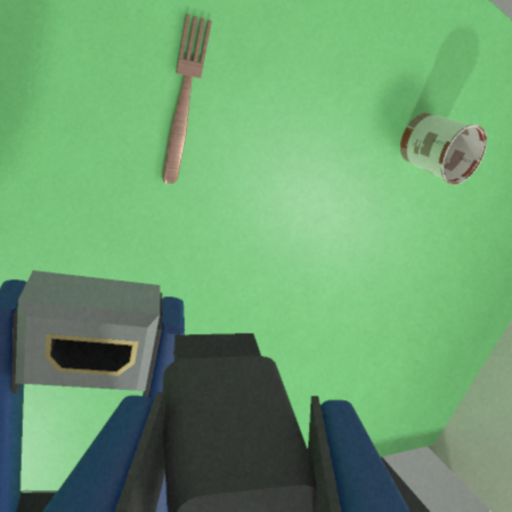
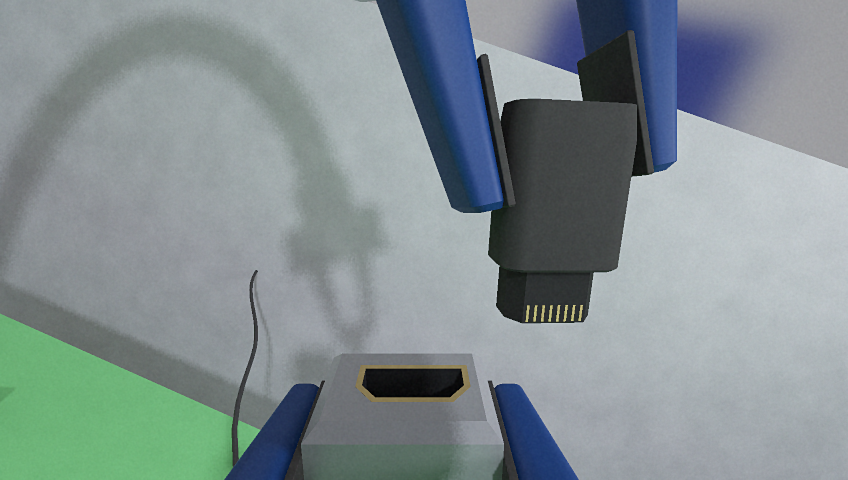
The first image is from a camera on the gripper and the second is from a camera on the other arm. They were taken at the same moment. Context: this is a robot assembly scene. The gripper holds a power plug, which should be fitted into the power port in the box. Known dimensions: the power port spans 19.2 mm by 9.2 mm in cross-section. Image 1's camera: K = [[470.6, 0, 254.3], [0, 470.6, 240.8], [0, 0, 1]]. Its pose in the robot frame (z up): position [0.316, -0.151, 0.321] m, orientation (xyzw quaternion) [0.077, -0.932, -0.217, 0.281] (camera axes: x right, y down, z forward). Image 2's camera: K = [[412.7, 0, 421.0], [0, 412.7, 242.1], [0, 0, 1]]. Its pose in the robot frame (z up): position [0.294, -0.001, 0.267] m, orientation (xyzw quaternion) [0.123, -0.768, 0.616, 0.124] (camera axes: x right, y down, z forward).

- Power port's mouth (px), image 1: [91, 356]
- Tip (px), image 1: [213, 348]
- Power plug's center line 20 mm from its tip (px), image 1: [226, 411]
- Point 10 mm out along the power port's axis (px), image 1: [85, 385]
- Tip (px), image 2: [544, 314]
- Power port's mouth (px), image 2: [413, 382]
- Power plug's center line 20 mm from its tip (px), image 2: [554, 222]
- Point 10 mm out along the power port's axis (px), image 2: [412, 334]
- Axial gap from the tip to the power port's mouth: 8.1 mm
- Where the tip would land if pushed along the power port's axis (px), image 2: [541, 348]
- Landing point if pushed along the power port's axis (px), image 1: [210, 327]
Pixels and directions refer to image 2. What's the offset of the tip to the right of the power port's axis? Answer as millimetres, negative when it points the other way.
25.4
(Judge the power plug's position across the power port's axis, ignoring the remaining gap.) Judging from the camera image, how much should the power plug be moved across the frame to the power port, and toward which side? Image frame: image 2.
25.4 mm toward the left
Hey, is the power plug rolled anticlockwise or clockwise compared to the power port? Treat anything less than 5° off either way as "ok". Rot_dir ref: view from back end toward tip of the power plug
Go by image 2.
Anticlockwise
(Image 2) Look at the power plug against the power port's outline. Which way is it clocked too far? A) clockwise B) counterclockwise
B
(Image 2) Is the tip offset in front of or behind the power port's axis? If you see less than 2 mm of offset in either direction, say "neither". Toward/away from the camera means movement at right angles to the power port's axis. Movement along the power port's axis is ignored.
Behind
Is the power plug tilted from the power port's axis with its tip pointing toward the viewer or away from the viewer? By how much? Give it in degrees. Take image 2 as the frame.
Toward, 2.7°
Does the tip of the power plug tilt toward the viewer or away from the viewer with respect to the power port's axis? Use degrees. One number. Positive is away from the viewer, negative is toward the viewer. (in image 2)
-2.7
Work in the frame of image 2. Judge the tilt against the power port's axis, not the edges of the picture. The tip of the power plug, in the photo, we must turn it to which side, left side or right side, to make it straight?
right
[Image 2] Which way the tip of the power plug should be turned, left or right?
It should be turned to the right.
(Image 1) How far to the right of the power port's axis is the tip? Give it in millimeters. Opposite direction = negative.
29.0
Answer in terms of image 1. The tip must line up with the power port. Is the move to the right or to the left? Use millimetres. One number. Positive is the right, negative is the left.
-29.0
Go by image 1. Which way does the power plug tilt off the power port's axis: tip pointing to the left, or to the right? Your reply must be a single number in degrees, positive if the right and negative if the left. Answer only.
-2.3
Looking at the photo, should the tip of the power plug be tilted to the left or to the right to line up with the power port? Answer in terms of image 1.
To the right.
